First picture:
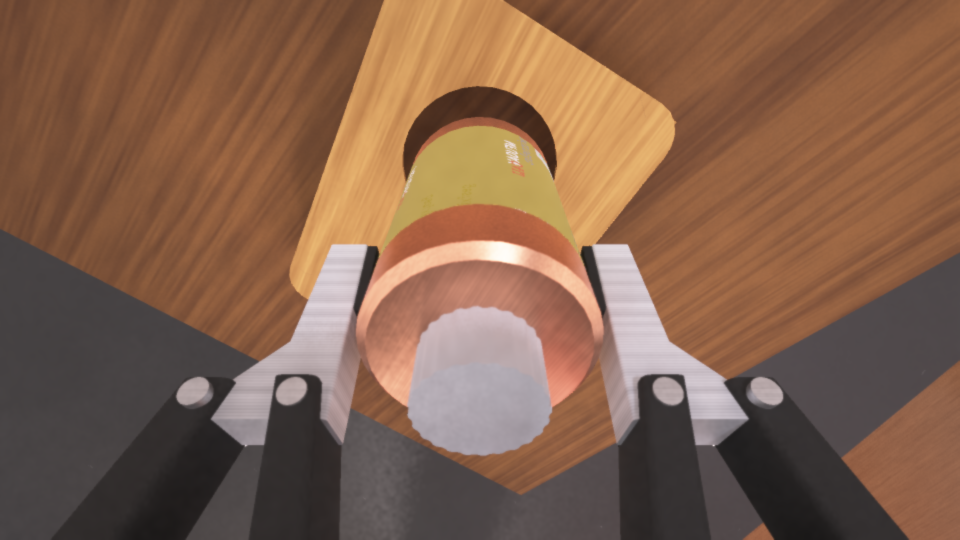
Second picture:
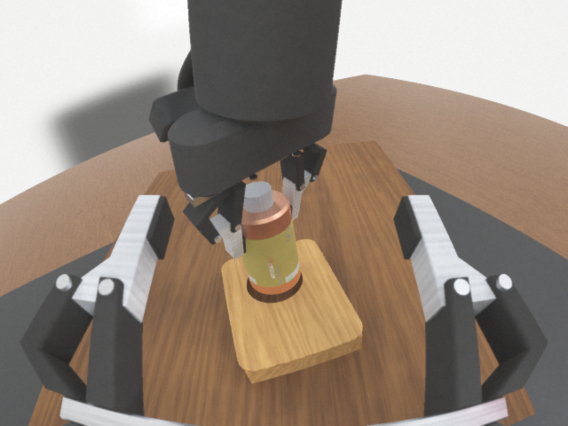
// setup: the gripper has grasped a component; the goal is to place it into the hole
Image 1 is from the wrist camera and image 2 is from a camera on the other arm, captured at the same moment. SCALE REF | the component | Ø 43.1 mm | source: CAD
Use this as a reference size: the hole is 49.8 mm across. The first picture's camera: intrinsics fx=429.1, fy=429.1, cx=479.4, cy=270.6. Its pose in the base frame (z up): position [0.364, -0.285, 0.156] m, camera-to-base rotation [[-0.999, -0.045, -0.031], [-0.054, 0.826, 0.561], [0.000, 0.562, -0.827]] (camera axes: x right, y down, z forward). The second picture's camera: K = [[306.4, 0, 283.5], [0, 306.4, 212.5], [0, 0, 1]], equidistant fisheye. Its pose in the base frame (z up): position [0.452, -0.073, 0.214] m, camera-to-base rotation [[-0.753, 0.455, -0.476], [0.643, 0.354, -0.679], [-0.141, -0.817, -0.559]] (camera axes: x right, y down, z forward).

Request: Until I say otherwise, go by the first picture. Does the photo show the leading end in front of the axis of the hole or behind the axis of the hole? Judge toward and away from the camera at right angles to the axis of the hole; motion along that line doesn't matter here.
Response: behind
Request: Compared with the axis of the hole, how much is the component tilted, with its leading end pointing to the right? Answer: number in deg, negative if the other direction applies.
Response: +0.1
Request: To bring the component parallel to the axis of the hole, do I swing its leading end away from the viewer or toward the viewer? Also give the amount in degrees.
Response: 0.0°
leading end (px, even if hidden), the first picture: (480, 185)
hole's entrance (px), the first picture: (479, 168)
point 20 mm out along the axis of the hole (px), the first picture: (479, 194)
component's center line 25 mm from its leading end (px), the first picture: (480, 223)
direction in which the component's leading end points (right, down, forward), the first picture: [0.00, -0.56, 0.83]
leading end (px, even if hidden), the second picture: (275, 276)
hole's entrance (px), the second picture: (274, 280)
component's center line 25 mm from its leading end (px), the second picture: (270, 254)
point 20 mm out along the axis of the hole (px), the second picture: (270, 264)
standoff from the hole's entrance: 7.1 mm
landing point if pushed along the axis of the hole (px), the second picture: (276, 282)
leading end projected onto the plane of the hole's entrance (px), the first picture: (480, 177)
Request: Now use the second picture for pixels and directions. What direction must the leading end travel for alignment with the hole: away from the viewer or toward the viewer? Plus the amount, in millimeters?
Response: 2.5 mm away
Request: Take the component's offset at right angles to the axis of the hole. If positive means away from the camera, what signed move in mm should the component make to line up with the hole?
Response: +2.5 mm
